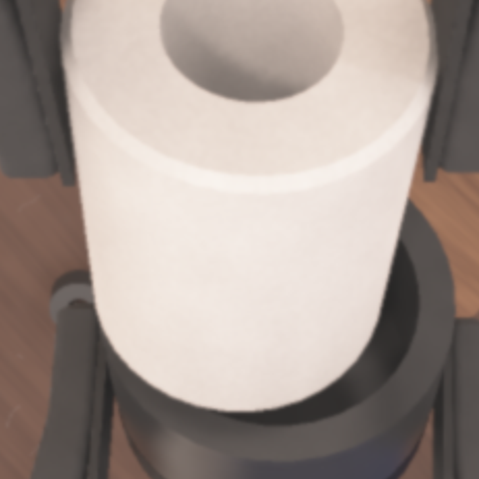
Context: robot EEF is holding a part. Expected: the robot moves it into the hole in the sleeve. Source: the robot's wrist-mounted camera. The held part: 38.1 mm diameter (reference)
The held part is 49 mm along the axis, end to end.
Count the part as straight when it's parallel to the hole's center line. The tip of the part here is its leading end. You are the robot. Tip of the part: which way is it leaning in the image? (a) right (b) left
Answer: b
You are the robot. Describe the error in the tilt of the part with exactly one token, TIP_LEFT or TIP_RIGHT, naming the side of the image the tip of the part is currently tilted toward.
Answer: TIP_LEFT
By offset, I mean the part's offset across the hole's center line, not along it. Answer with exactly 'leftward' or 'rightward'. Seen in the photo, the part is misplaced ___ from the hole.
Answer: leftward
